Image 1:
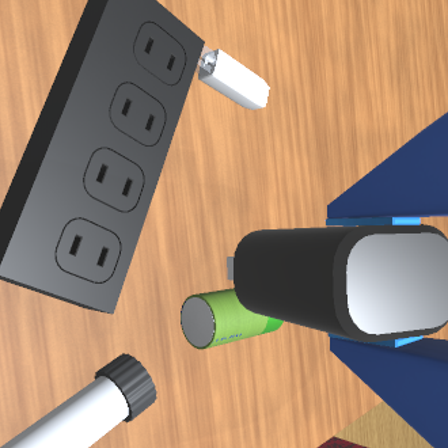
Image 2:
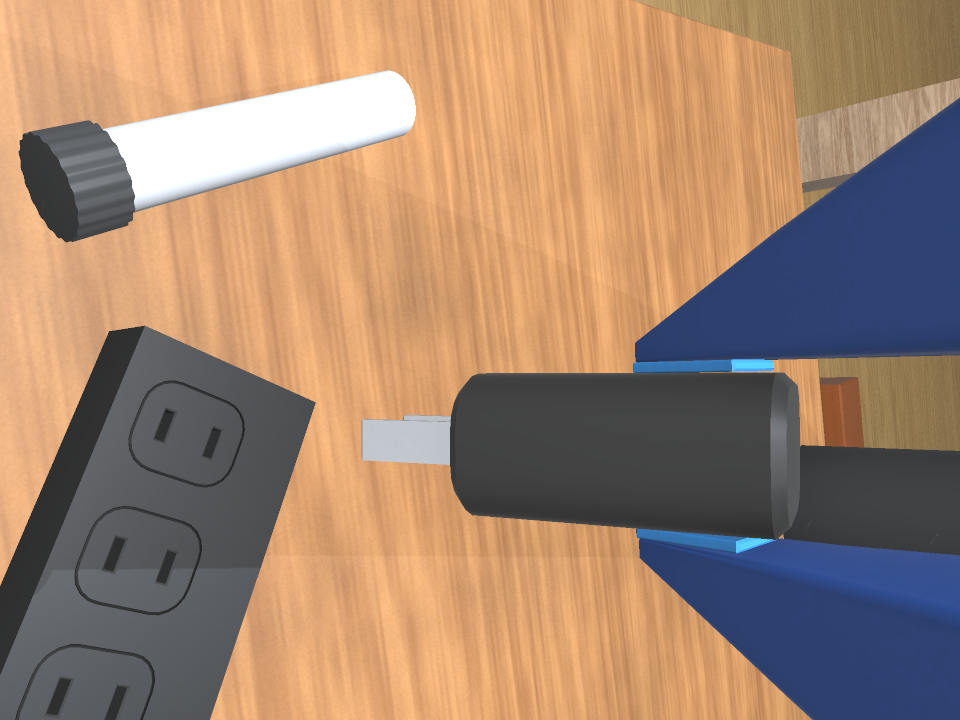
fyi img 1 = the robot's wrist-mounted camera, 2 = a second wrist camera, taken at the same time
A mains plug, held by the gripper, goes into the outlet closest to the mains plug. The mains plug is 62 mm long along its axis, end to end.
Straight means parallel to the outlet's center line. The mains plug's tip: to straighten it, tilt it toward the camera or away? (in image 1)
Toward, by 20°.
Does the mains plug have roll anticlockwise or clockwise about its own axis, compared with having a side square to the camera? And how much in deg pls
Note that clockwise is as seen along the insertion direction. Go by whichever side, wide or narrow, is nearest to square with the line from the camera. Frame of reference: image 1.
Anticlockwise, 8°
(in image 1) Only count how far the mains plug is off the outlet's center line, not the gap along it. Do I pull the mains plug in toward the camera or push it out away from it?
Pull it in toward the camera, 5.0 mm.
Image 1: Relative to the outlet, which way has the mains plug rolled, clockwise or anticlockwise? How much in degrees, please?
Anticlockwise, 23°
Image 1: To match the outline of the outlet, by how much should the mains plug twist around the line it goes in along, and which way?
Clockwise, 23°.
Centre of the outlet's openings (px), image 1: (89, 251)
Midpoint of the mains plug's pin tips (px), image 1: (249, 267)
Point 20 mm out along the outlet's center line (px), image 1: (118, 252)
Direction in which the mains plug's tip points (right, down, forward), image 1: [-0.40, 0.04, 0.92]
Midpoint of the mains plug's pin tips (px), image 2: (384, 436)
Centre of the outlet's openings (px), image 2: (189, 434)
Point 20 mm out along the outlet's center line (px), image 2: (230, 437)
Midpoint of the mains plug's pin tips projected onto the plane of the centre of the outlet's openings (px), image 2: (169, 425)
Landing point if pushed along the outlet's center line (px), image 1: (100, 256)
